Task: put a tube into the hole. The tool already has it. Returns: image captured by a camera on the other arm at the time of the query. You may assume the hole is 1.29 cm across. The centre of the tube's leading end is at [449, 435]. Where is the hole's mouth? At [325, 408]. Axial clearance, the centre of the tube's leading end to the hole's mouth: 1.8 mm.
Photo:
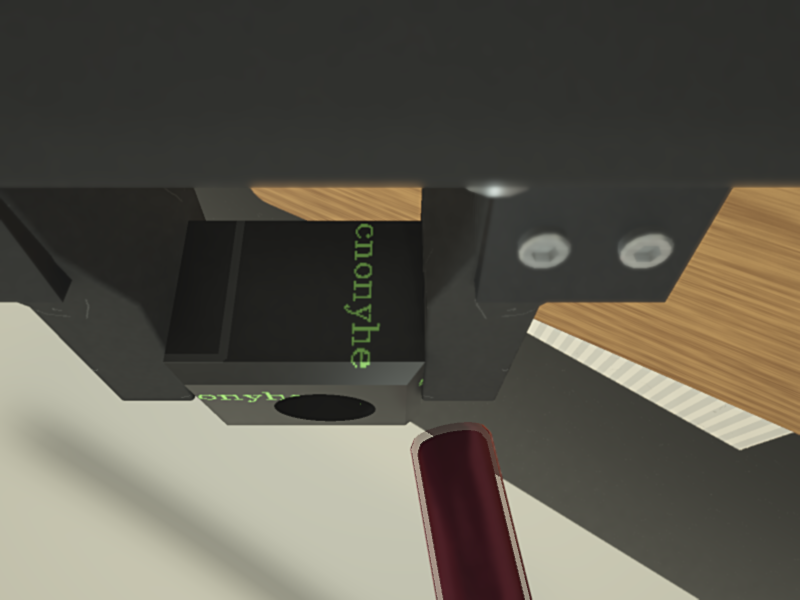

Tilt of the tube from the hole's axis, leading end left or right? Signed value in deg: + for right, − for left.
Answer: -9
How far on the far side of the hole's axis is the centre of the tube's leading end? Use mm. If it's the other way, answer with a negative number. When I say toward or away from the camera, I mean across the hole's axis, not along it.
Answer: +7
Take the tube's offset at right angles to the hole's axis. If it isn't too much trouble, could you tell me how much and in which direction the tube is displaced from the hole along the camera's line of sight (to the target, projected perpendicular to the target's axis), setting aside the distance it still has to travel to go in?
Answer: 7 mm away from the camera
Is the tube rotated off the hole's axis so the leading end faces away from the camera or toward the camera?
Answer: Away
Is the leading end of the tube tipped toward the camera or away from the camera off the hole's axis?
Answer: Away
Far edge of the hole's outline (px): [329, 421]
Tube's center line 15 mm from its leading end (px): [473, 551]
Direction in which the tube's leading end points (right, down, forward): [-0.16, -0.85, 0.51]
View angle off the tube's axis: 73°
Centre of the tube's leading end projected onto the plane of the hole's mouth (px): [449, 423]
